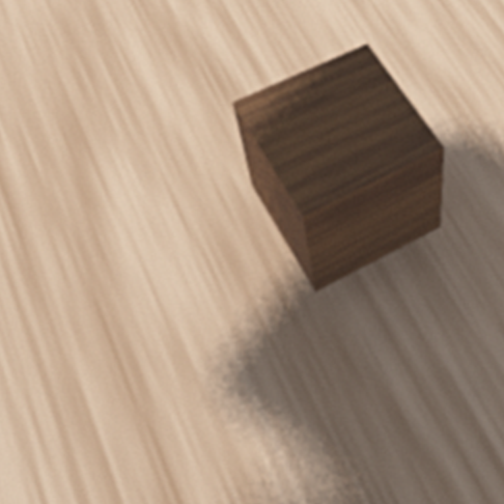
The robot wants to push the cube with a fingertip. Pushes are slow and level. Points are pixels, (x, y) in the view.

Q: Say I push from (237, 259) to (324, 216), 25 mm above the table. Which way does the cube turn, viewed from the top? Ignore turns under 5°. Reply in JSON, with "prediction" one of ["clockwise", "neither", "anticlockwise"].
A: {"prediction": "anticlockwise"}
